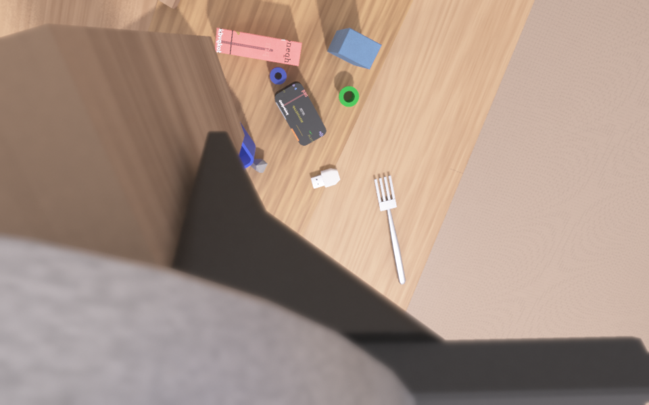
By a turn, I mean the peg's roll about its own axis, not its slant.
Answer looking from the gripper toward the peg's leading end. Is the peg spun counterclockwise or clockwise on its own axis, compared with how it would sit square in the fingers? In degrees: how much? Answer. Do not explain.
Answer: 16 deg counterclockwise
